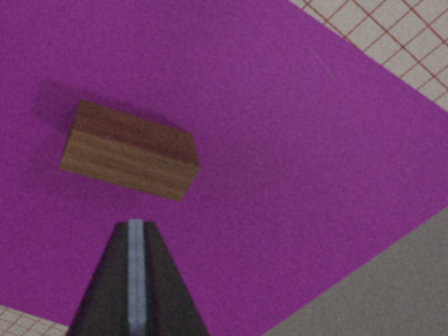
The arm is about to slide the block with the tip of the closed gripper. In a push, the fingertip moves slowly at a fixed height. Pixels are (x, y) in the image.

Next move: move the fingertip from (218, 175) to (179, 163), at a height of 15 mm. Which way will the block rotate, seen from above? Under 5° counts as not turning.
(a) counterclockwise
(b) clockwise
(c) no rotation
c
